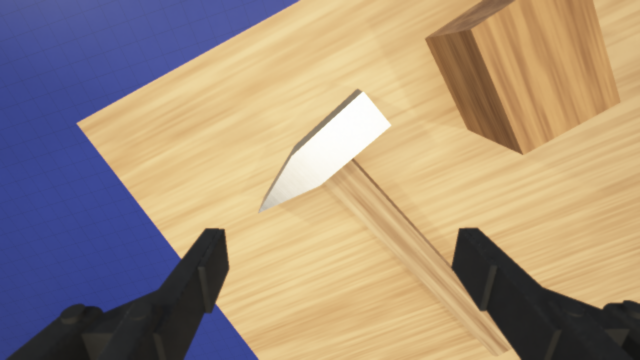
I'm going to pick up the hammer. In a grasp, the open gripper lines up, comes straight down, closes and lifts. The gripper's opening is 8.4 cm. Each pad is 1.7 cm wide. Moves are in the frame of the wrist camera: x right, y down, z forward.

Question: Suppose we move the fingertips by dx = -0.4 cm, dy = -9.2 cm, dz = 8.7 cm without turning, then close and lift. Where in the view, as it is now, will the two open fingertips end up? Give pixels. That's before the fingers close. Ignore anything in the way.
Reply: (261, 78) and (390, 78)

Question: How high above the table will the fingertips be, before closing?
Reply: 1.8 cm

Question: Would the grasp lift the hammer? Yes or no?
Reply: No
